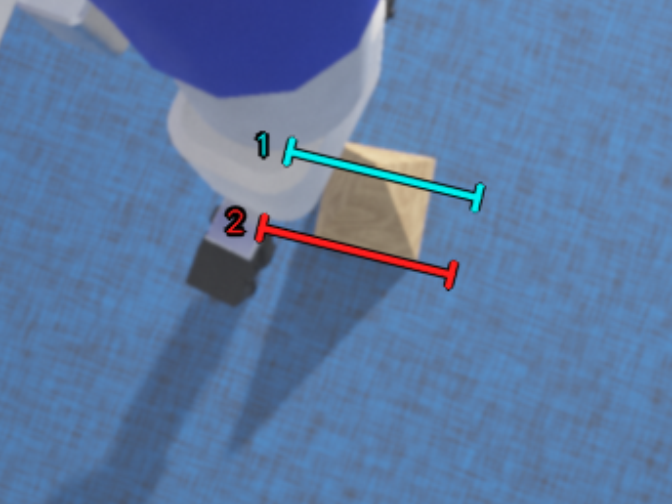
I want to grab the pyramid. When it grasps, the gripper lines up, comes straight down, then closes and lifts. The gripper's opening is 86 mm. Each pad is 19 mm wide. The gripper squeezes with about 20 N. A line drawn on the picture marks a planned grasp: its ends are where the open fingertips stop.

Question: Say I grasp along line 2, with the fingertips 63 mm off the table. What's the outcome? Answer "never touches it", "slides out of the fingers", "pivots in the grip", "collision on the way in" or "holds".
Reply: never touches it
